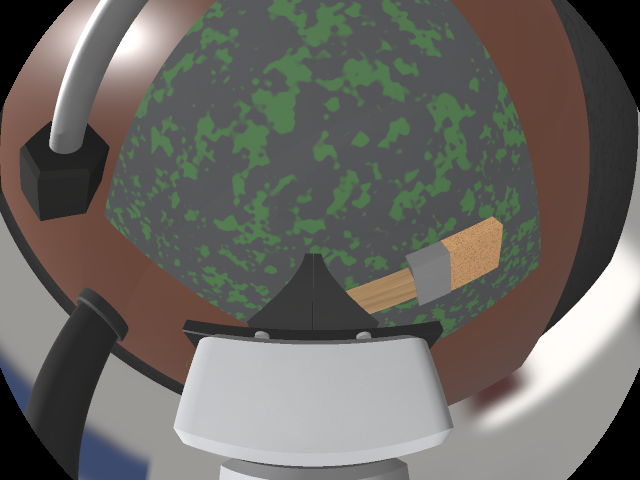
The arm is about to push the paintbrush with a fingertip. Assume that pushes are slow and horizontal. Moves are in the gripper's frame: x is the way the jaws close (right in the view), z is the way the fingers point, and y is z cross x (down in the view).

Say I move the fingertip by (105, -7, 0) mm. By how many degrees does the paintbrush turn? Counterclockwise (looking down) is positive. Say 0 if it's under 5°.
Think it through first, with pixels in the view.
The push goes from (313, 257) to (469, 247).
In the view, it goes mostly right.
The center of mass is at (412, 282).
The push's line passes above the center of mass.
Pushing right, above the center of mass, turns it clockwise.
Answer: -9

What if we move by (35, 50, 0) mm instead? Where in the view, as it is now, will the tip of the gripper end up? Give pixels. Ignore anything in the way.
(360, 311)

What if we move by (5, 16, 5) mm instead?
(320, 272)
